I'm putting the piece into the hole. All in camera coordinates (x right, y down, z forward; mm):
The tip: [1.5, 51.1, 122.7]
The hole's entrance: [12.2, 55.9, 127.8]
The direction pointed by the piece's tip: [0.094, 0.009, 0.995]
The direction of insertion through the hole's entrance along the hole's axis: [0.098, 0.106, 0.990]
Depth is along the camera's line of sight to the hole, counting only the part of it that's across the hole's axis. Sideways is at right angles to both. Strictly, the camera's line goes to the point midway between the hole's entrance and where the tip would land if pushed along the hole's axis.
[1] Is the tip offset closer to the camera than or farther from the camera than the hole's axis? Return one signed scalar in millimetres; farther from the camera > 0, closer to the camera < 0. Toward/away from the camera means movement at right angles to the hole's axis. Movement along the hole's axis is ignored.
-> -2.7

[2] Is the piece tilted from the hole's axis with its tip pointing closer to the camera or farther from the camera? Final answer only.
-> Closer

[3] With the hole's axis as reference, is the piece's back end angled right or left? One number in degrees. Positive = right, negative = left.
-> 1

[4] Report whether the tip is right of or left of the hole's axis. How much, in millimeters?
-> Left, 10.6 mm
